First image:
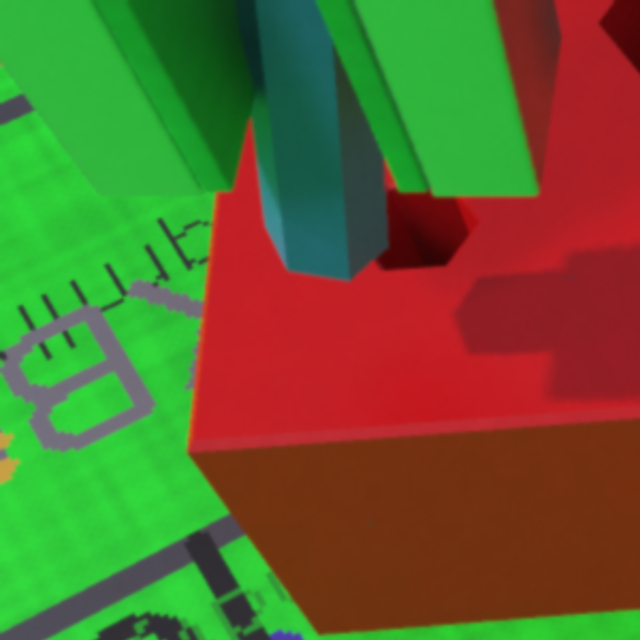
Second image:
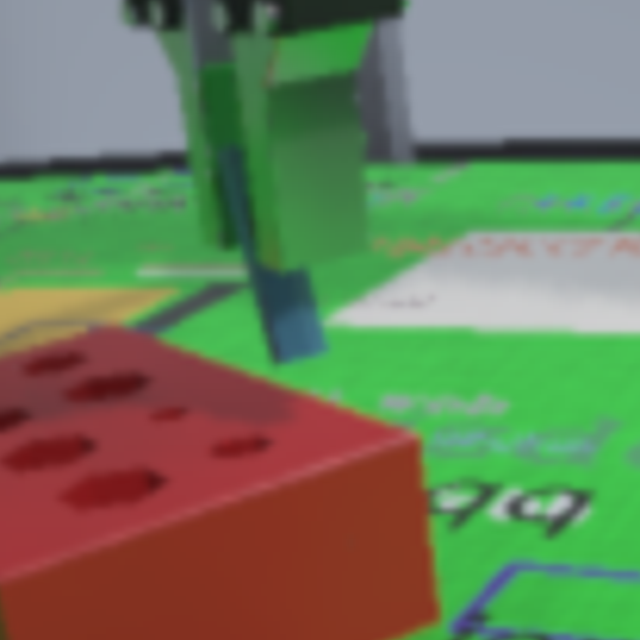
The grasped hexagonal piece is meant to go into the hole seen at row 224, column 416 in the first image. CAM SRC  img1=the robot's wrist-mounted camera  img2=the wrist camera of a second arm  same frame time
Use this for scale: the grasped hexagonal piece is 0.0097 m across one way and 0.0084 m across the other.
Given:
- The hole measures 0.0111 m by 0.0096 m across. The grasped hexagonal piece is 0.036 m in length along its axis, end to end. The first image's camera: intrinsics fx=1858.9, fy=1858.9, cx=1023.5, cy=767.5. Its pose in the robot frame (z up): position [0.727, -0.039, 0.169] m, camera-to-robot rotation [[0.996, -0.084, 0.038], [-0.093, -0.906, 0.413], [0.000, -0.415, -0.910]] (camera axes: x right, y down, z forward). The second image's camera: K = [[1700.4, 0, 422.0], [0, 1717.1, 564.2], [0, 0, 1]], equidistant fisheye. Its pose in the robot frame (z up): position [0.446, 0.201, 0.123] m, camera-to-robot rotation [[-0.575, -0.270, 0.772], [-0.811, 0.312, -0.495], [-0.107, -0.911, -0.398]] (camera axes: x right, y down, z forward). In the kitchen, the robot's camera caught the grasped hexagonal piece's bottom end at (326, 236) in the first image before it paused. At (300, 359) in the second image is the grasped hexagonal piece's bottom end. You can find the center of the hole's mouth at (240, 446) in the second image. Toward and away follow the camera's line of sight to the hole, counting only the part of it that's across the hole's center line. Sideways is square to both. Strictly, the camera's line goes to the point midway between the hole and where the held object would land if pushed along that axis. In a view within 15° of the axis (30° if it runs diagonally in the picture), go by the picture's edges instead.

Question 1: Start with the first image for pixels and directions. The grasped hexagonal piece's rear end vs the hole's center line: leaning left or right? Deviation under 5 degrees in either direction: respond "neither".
right

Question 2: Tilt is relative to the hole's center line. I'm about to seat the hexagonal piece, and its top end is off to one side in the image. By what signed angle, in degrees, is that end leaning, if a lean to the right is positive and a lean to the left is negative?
14°

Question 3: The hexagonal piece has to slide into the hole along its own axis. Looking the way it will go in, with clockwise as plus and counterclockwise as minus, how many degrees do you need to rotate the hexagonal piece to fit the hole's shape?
-5°

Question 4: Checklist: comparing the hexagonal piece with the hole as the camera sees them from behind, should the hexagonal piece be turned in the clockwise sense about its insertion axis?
No

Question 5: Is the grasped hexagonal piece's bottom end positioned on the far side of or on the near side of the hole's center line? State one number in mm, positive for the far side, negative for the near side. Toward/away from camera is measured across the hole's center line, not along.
-9

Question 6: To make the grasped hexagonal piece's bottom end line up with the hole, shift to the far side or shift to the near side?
far side

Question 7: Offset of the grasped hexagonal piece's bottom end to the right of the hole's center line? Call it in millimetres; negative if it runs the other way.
-7

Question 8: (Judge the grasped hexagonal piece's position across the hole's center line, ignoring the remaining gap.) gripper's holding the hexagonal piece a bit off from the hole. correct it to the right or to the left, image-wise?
to the right
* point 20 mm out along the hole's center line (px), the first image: (344, 58)
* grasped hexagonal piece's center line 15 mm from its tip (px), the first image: (315, 106)
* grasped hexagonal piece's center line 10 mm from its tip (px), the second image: (284, 299)
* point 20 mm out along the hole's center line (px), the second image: (222, 328)
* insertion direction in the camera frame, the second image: [0.11, 0.91, 0.40]
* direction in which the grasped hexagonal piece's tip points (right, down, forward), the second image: [0.25, 0.95, 0.17]
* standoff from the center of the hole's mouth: 12 mm
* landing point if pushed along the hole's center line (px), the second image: (310, 430)
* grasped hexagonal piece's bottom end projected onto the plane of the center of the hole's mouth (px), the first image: (373, 328)
